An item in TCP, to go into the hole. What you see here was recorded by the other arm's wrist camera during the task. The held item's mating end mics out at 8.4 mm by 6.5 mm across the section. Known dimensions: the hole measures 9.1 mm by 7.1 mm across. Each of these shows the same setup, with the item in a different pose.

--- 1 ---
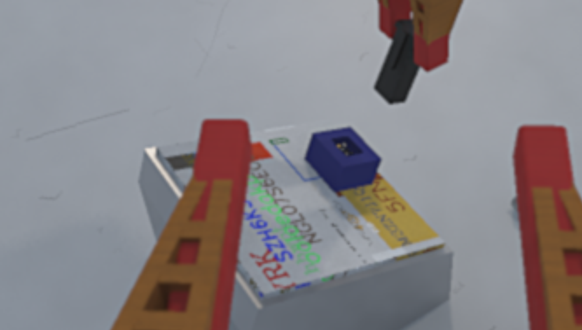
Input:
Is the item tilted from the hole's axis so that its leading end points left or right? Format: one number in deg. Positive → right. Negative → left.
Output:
-1.9

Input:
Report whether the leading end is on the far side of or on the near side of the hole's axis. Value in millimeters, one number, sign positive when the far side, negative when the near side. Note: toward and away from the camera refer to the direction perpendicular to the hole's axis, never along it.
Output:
-4.9

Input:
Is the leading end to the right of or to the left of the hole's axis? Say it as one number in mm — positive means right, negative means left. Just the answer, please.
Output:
6.6

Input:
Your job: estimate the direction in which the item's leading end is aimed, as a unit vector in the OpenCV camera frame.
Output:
[-0.29, 0.78, 0.55]

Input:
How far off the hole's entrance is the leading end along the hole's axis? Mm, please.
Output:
24.2 mm

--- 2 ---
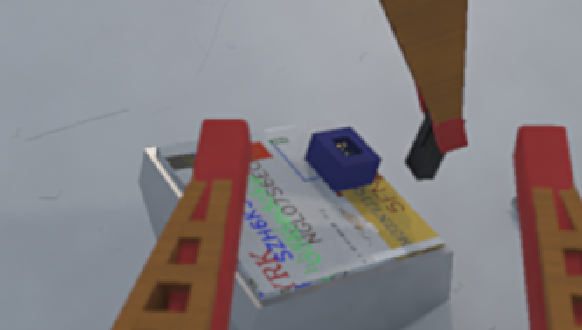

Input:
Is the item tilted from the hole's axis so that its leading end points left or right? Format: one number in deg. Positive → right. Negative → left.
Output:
-2.1

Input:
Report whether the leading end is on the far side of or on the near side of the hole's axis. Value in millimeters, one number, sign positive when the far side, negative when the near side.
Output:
-8.0

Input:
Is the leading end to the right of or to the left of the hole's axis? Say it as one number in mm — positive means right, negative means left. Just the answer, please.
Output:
22.5

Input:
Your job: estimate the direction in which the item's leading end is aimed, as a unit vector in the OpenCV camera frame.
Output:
[-0.29, 0.78, 0.56]

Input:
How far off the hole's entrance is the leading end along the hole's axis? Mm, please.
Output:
5.9 mm

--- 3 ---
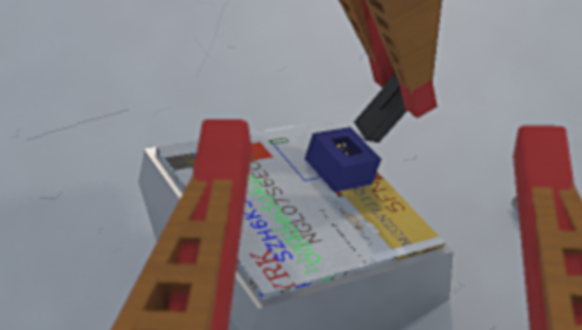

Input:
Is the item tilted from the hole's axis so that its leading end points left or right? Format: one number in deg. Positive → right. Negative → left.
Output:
-19.4

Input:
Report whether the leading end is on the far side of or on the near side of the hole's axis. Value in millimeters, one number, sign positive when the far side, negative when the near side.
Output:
-1.9

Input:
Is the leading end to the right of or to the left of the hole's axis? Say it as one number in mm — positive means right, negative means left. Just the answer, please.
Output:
4.0

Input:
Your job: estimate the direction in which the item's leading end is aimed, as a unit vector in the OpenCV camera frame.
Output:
[-0.58, 0.69, 0.43]

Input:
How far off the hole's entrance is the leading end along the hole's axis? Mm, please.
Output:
7.8 mm

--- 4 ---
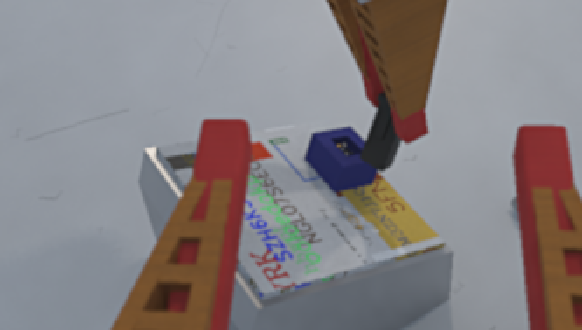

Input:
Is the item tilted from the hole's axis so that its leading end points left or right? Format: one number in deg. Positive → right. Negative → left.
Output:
0.0

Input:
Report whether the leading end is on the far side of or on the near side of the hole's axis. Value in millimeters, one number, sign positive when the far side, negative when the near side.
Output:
-8.1

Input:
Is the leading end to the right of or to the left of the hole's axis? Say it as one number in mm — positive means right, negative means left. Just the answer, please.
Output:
9.6

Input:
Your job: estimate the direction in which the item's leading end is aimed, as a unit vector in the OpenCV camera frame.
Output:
[-0.27, 0.80, 0.53]

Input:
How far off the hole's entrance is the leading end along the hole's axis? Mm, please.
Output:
3.4 mm

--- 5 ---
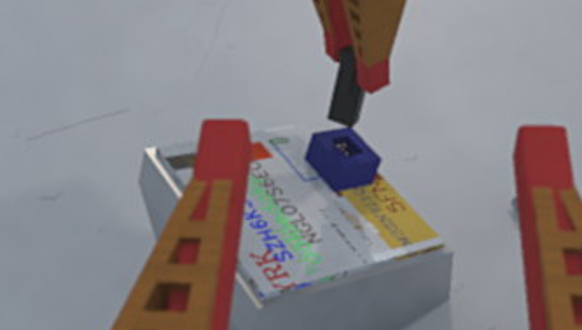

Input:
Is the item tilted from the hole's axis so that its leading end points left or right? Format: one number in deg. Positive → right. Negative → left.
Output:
5.1

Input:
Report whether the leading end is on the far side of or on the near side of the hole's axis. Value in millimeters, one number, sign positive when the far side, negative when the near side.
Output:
1.4

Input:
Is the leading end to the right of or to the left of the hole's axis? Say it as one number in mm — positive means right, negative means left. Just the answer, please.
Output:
-3.8

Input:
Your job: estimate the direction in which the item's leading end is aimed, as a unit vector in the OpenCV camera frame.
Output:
[-0.19, 0.87, 0.46]

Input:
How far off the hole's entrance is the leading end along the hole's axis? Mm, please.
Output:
7.2 mm

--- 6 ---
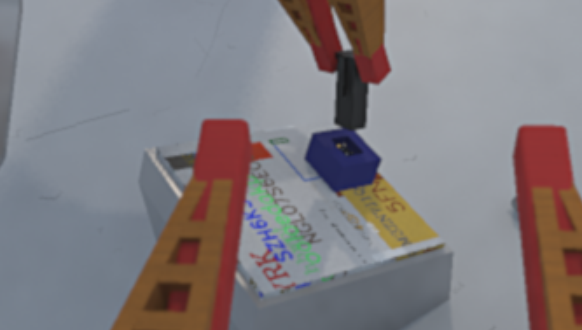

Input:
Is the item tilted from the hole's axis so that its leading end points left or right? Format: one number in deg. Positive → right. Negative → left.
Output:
15.3

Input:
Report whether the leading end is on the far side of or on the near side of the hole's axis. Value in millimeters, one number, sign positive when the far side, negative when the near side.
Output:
3.3

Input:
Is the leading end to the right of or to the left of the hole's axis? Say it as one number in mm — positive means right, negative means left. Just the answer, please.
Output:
-1.1

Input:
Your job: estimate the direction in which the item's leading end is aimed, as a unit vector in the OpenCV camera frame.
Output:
[-0.04, 0.95, 0.30]

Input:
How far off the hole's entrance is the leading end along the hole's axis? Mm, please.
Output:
4.9 mm

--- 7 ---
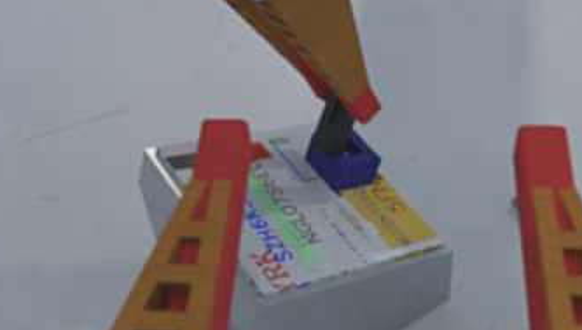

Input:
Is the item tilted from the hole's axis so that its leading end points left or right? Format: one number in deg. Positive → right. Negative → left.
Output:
-2.3

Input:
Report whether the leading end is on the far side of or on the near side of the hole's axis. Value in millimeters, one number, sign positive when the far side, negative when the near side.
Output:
-5.7

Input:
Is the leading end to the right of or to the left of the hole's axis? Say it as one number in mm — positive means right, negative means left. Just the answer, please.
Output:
-5.7

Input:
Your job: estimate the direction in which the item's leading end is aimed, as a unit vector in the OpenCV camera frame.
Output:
[-0.31, 0.80, 0.51]

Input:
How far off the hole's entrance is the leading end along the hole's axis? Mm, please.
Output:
0.3 mm

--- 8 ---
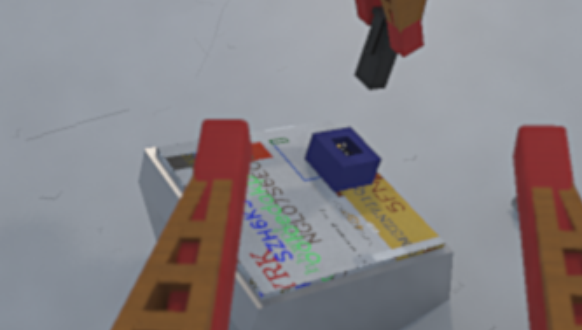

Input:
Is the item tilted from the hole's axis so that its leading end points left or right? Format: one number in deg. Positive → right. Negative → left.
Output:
0.0

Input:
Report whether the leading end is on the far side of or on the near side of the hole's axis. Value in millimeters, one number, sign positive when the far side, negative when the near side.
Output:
0.0

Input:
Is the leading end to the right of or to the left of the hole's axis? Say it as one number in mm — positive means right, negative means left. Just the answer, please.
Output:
0.0

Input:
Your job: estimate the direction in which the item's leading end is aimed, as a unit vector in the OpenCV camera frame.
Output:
[-0.27, 0.80, 0.53]

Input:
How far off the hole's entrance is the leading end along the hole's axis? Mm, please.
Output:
23.5 mm
